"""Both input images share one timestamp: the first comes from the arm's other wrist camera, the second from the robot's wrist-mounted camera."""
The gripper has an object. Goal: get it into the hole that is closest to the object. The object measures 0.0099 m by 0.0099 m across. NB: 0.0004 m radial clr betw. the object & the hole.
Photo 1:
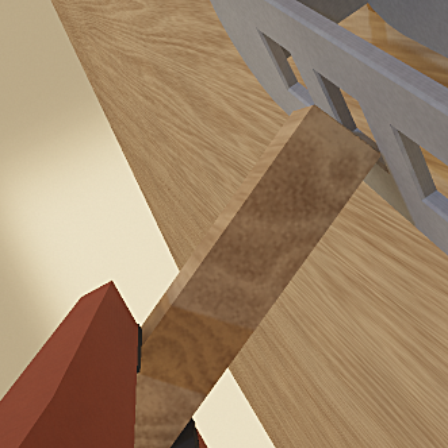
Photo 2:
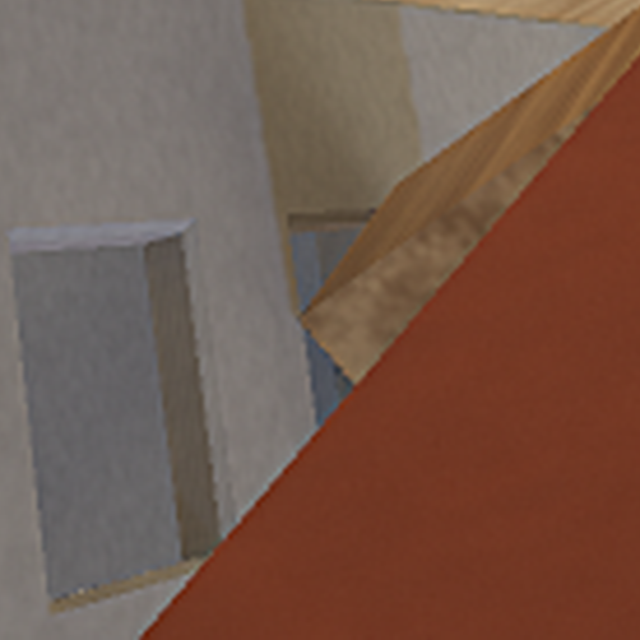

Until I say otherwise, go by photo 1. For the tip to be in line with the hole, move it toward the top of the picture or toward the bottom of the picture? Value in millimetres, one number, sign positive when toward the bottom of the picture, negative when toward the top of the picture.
0.0
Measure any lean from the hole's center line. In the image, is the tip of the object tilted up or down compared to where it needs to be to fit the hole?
up
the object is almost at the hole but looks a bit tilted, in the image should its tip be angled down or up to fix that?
its tip should be angled down.
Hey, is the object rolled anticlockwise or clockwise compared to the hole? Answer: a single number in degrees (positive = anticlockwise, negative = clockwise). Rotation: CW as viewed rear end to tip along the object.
28
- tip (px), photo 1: (335, 130)
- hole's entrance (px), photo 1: (350, 120)
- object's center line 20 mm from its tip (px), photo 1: (239, 265)
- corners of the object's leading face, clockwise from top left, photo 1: (293, 110), (314, 103), (382, 153), (355, 155)
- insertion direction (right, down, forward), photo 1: [0.83, -0.56, -0.10]
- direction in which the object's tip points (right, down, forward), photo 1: [0.57, -0.82, -0.09]
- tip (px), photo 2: (427, 344)
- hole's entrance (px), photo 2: (377, 357)
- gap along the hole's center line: 2.1 mm
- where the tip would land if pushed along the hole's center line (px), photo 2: (378, 357)
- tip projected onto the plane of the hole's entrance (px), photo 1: (350, 120)
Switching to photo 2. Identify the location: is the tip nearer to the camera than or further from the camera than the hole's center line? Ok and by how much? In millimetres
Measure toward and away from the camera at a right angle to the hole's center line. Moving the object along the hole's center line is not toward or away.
0.0 mm
